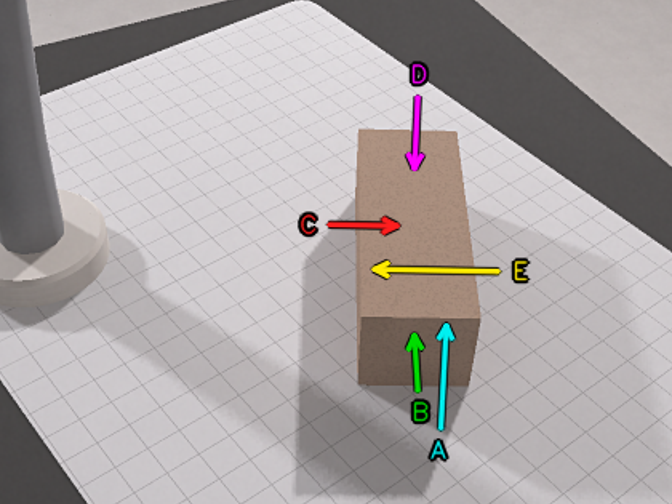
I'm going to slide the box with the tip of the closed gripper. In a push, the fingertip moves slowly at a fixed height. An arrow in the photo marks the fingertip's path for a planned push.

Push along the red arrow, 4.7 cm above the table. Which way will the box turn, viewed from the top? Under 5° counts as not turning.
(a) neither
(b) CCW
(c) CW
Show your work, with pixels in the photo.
The push goes from (329, 224) to (396, 225).
In the photo, it goes mostly right.
The center of mass is at (410, 250). Projected to the push's height, it's at (412, 227).
The push's line passes through the center of mass.
Pushing right, through the center of mass, slides it with almost no turn.
Answer: a
